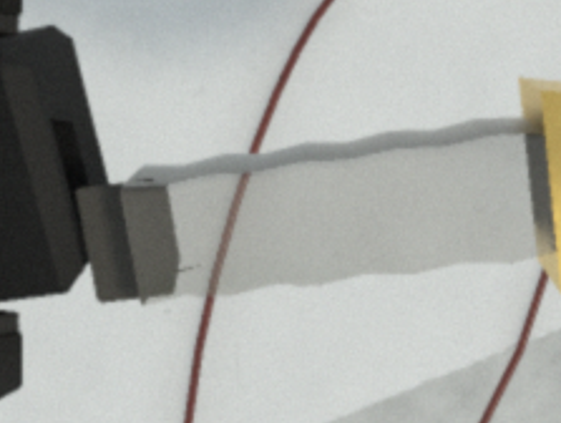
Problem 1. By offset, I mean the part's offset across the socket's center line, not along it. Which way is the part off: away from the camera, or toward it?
away
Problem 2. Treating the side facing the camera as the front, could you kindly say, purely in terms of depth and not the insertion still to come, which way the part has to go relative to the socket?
Toward the front
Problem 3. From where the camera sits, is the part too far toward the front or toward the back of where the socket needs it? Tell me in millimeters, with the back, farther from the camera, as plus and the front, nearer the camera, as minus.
+1.5 mm
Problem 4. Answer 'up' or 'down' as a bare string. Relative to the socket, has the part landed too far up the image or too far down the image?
down
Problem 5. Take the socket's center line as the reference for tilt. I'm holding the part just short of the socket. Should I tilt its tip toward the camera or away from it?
Away from the camera.
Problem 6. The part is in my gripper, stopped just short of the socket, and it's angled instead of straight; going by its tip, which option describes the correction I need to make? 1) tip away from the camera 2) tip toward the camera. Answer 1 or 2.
1
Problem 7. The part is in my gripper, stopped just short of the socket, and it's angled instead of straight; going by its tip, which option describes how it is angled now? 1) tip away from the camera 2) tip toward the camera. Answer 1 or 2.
2
